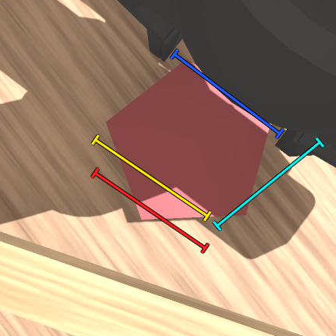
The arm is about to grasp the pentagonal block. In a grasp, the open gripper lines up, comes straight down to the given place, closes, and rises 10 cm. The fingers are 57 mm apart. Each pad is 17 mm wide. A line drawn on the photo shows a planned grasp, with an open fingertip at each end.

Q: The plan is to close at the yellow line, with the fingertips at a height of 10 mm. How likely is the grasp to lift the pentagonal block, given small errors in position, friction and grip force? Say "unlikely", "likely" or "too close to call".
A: unlikely
